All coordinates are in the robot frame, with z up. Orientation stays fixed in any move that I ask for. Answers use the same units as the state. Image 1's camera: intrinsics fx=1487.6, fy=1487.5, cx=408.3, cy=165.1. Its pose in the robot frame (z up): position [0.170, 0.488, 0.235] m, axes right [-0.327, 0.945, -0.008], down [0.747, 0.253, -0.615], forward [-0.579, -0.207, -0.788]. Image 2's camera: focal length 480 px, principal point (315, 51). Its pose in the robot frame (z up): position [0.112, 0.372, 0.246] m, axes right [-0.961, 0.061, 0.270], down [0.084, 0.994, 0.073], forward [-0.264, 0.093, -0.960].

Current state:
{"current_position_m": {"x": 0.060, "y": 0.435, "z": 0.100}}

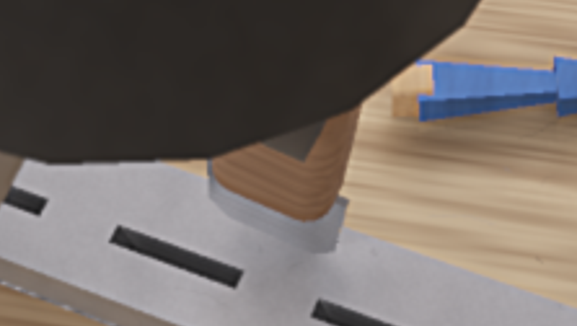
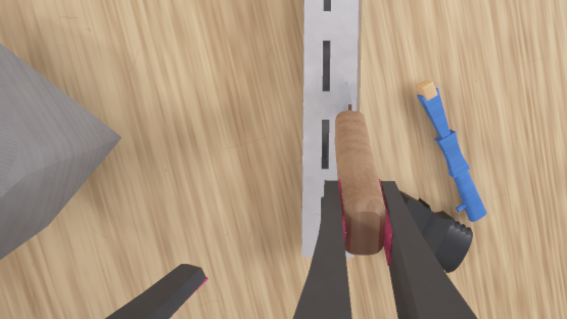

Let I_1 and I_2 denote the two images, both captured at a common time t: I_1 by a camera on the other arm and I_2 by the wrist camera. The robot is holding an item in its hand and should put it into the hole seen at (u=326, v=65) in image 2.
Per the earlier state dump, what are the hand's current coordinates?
{"x": 0.060, "y": 0.435, "z": 0.100}
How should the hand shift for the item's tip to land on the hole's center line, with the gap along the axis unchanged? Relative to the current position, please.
{"x": 0.008, "y": -0.015, "z": -0.002}
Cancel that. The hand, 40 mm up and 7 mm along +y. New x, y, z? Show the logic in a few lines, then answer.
Now at {"x": 0.060, "y": 0.435, "z": 0.100}
Move by {"x": 0.000, "y": 0.007, "z": 0.040}
x: 0.060 + 0.000 = 0.060
y: 0.435 + 0.007 = 0.442
z: 0.100 + 0.040 = 0.140
Answer: {"x": 0.060, "y": 0.442, "z": 0.140}
